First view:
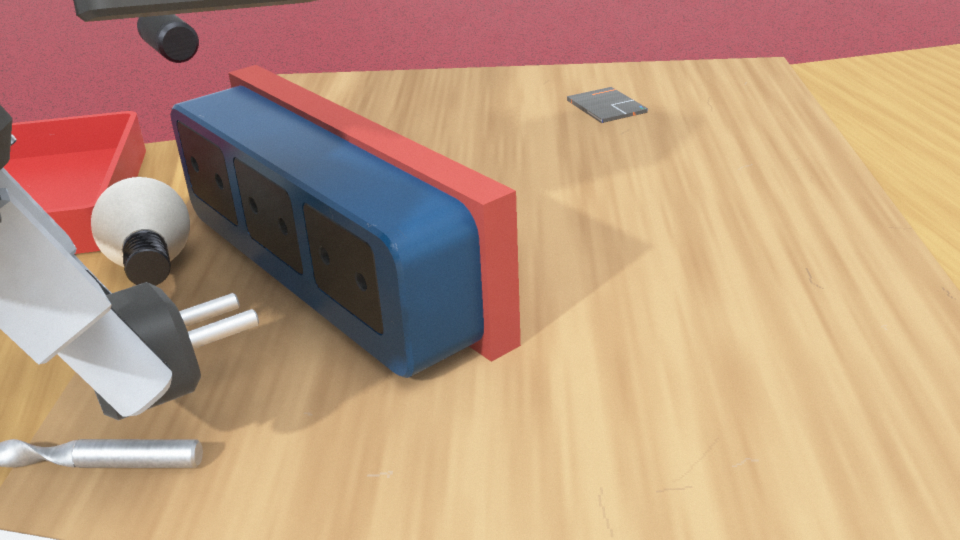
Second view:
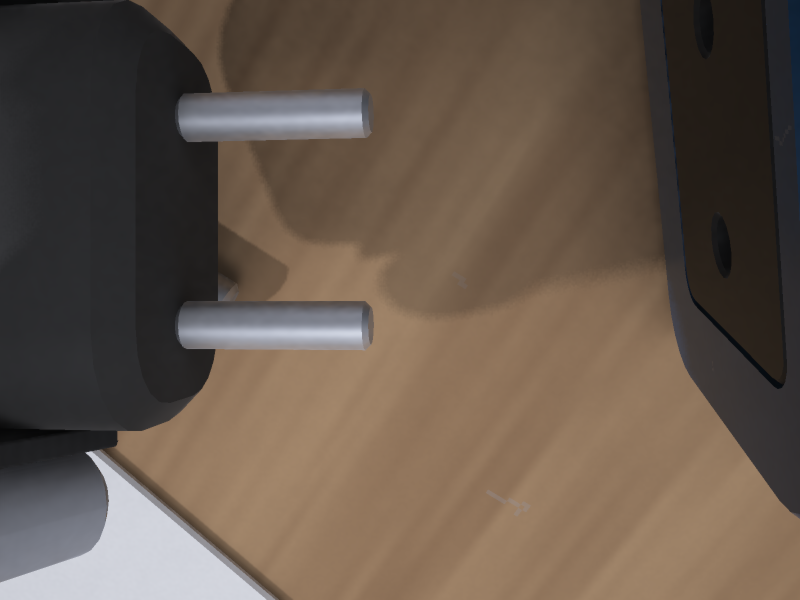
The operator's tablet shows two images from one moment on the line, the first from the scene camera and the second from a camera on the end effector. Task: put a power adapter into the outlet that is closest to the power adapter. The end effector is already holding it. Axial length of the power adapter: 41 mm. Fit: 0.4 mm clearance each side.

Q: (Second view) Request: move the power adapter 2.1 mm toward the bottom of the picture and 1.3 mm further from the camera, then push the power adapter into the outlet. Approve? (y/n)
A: No. That move goes the wrong way. Swing the power adapter's back end 9° toward the bottom of the picture, pivoting on its tip. Roll it 15° clockwise, as seen from its back end. Move the power adapter 2.1 mm toward the top of the picture and 1.3 mm further from the camera. Then guide it straight in.
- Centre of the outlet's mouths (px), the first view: (341, 268)
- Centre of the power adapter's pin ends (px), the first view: (246, 308)
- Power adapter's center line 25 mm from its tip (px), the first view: (149, 342)
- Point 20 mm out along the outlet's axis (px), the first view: (278, 295)
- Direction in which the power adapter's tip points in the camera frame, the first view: [0.85, -0.32, 0.41]
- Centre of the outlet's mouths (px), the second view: (712, 137)
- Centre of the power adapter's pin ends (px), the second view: (371, 219)
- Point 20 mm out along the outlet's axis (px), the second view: (480, 176)
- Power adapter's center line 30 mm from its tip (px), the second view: (54, 223)
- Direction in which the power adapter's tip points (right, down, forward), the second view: [0.99, 0.00, -0.11]
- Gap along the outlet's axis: 30.1 mm
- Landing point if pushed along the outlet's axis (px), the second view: (719, 162)
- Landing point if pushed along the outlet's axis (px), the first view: (345, 265)

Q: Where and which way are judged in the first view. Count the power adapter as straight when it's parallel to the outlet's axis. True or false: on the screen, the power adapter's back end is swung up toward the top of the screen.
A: True

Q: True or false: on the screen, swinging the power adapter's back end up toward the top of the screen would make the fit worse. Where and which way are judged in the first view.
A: True
